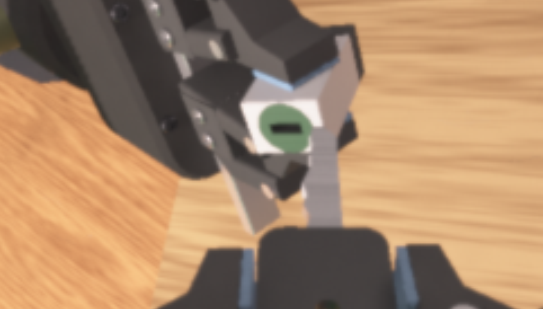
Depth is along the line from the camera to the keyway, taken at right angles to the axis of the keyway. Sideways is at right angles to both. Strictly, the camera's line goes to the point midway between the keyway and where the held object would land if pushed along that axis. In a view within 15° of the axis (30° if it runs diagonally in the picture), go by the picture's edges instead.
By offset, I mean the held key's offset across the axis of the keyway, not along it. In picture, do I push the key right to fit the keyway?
No

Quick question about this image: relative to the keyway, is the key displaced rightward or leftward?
It's displaced rightward.

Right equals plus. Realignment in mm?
-6.2 mm

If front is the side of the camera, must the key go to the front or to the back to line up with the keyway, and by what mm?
To the back, 9.7 mm.

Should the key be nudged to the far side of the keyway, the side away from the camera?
Yes

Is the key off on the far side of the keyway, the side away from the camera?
No

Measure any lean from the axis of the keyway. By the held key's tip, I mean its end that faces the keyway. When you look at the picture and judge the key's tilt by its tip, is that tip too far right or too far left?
The tip is too far left.

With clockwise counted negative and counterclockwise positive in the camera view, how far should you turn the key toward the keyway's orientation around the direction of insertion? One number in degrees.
+17°

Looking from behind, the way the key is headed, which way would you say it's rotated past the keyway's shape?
Clockwise.
